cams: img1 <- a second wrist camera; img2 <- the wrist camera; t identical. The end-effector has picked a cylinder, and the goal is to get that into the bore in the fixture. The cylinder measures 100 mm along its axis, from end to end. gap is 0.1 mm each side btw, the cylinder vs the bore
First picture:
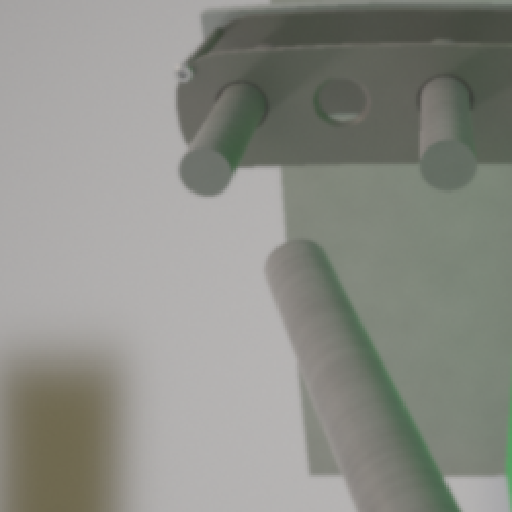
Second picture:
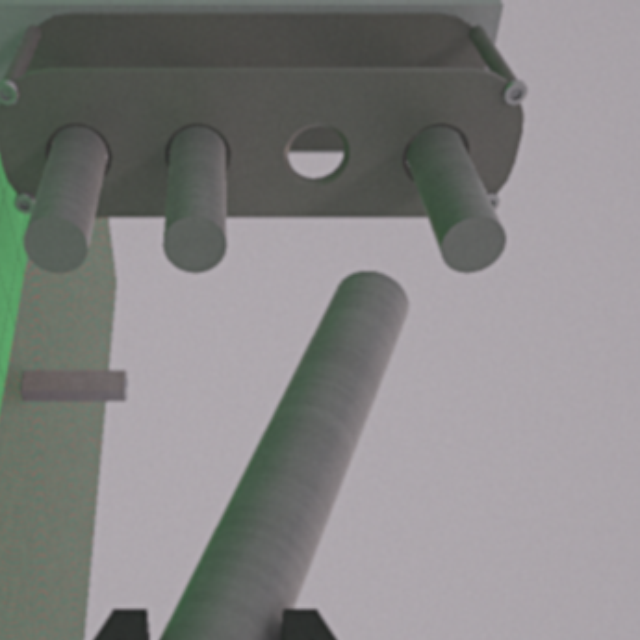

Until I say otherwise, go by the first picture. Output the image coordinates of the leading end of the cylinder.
(296, 267)

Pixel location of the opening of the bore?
(341, 101)

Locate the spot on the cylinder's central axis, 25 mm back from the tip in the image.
(321, 322)

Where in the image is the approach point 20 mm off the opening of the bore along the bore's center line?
(335, 124)

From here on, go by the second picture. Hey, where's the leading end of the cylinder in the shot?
(371, 303)

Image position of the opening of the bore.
(316, 155)

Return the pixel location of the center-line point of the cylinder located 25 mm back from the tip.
(340, 372)

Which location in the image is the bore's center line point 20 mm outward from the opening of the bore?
(322, 187)

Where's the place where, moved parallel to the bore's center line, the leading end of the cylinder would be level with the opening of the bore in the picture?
(330, 127)

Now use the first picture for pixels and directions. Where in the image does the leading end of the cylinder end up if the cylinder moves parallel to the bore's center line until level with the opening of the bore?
(333, 124)

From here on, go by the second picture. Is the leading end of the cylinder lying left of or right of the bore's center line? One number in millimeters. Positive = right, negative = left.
5.6

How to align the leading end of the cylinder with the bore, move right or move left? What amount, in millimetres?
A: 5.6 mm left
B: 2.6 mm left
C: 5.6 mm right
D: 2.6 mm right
A

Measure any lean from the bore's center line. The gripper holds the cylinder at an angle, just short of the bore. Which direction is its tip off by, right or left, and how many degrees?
Right, 21 degrees

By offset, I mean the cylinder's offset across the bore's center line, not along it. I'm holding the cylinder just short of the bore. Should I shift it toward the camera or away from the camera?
I should shift it away from the camera.

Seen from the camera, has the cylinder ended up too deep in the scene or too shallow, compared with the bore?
Too shallow

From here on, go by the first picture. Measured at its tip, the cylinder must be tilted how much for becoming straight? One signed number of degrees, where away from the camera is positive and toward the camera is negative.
-8°

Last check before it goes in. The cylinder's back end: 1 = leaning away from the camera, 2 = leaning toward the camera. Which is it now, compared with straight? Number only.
2
